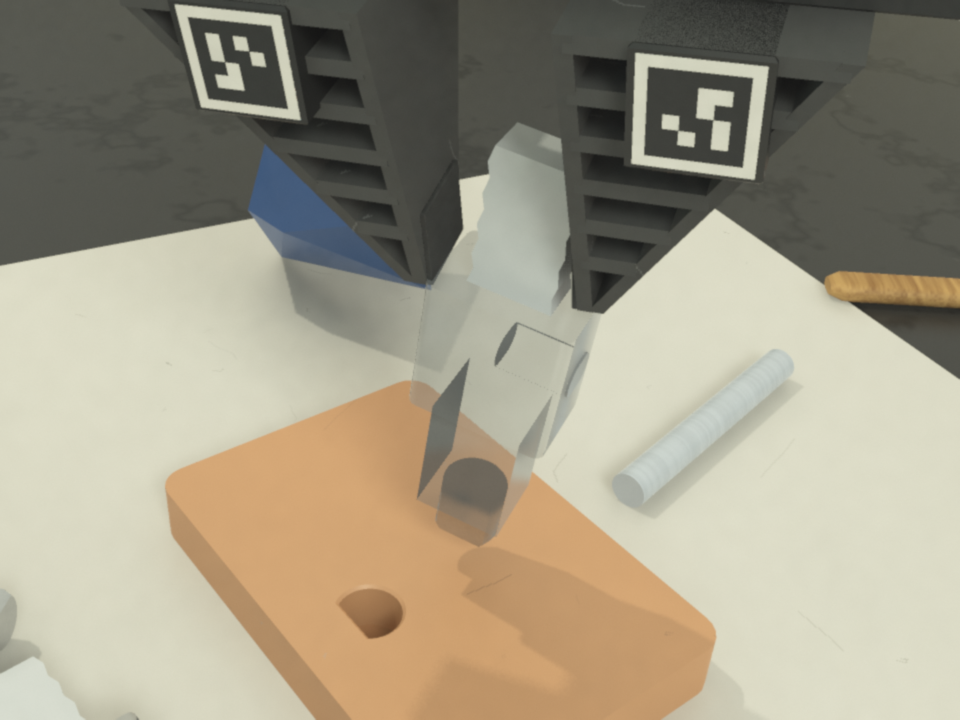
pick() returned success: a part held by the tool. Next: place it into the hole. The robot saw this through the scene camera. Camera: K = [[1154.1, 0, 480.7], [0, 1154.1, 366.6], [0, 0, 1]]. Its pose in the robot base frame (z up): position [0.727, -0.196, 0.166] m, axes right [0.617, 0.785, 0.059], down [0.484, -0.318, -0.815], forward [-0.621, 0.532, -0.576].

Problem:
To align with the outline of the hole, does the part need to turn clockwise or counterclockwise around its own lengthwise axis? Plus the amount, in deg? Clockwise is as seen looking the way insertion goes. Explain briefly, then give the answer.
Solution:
Across its tip, its midline runs from [442, 516] to [489, 538]
Matched to the hole, that would run from [450, 509] to [481, 545]
So it's rolled about 27° counterclockwise
=> clockwise, 27 deg
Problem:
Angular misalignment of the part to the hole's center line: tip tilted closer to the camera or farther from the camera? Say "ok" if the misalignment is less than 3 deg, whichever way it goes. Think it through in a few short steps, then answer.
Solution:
Tip at [465, 527]
50 mm back along its center line: [506, 342]
If it were straight, that would be at [480, 315]
The difference has a component of 22.2 px closer to the camera
At about 3.21 px/mm, that's 22.2 / 3.21 = 6.9 mm
Its top leans asin(6.9 / 50) = 8° that way, so its tip points farther from the camera
=> farther
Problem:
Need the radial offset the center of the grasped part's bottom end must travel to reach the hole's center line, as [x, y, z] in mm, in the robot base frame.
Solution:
[1.5, -23.8, 0.0]
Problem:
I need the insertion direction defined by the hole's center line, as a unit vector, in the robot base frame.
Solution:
[0.00, 0.00, -1.00]
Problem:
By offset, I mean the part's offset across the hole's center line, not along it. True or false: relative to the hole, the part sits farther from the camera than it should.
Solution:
True
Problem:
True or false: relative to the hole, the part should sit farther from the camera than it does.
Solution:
False
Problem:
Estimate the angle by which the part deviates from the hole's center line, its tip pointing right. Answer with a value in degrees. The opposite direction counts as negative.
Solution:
-5
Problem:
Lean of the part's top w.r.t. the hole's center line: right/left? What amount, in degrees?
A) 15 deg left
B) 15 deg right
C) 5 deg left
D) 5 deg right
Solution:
D
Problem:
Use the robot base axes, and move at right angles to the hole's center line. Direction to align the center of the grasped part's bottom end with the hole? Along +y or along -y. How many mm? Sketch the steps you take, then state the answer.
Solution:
Move right ≈ -18.0 mm, along [0.61, 0.80, 0.00]
Move farther from the camera ≈ -15.6 mm, along [-0.80, 0.61, 0.00]
y: -18.0 × 0.8 + -15.6 × 0.61 = -23.9 mm
=> -y, 23.9 mm
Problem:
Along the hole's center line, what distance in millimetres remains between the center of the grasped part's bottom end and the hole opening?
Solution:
7.8 mm
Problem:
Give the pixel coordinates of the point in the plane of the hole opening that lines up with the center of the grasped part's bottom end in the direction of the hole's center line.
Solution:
[463, 555]
